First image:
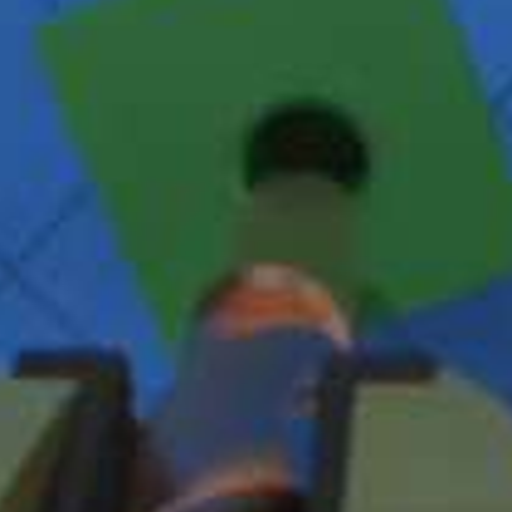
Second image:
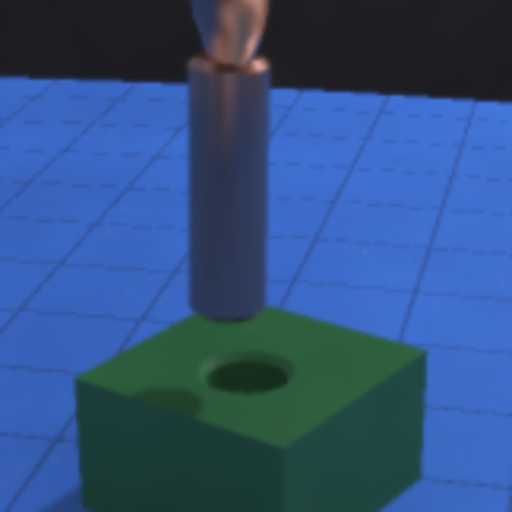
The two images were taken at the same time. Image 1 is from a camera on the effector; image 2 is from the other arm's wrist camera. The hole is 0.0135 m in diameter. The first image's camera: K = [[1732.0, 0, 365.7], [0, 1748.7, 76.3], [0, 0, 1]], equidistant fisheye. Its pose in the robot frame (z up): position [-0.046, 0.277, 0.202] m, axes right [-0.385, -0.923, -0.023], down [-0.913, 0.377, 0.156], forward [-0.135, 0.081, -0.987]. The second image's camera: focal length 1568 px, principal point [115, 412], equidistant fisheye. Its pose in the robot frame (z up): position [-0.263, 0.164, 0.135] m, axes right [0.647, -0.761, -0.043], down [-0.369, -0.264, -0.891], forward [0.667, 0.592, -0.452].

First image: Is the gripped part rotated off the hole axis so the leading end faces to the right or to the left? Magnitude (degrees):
0 deg
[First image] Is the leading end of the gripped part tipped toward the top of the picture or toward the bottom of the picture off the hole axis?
down
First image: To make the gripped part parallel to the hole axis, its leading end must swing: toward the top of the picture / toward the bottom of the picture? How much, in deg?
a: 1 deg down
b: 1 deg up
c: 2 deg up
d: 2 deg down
c
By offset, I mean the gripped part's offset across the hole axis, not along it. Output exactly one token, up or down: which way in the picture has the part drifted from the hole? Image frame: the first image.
down
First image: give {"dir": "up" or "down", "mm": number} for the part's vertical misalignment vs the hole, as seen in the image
{"dir": "down", "mm": 4}
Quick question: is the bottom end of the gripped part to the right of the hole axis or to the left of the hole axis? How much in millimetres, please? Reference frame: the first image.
0 mm
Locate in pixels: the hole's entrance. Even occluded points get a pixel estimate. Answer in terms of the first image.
[305, 171]
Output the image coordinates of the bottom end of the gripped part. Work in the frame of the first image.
[299, 231]
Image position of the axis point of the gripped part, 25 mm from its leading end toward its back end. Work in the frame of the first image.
[280, 295]
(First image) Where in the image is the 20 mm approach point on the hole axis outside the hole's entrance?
[292, 216]
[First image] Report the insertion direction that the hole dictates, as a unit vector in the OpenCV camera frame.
[0.02, -0.16, 0.99]
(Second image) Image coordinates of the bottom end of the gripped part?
[227, 311]
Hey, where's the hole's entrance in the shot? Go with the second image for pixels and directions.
[246, 371]
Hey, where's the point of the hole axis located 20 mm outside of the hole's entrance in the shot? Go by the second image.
[245, 256]
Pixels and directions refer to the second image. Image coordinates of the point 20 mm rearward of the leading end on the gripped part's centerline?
[228, 190]
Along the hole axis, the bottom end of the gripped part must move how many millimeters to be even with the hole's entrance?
12 mm
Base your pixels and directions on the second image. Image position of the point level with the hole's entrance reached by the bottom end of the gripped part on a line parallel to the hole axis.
[228, 376]
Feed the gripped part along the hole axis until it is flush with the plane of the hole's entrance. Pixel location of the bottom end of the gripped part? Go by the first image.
[306, 204]
